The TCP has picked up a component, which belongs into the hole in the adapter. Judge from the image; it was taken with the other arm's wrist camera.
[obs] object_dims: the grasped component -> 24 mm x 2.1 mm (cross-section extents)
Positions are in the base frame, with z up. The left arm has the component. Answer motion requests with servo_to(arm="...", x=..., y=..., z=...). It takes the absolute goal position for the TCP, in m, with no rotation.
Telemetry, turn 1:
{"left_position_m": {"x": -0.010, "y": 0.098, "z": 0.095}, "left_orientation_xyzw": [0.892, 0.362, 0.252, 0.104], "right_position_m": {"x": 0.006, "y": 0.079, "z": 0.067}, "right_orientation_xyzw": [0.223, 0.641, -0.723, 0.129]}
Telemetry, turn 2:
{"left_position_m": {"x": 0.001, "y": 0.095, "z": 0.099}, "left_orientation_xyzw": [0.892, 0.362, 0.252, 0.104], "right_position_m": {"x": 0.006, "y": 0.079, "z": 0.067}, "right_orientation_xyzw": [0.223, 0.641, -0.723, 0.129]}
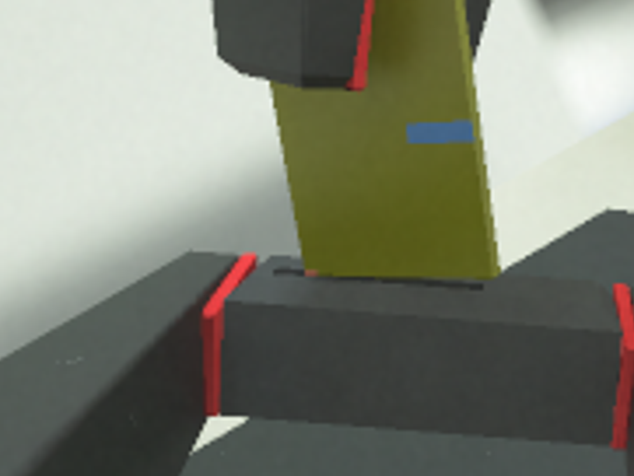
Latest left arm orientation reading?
[0.892, 0.362, 0.252, 0.104]

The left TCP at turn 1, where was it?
{"x": -0.010, "y": 0.098, "z": 0.095}

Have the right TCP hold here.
servo_to(arm="right", x=0.006, y=0.079, z=0.067)
